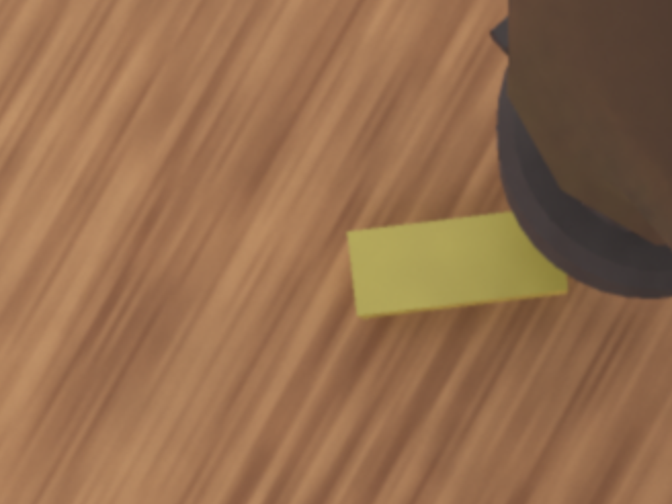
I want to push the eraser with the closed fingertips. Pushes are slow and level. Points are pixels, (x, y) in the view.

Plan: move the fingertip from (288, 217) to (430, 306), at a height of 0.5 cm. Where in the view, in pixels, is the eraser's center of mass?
(458, 263)

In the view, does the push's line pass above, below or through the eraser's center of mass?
Below it

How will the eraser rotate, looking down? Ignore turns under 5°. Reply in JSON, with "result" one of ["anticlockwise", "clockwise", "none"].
{"result": "anticlockwise"}
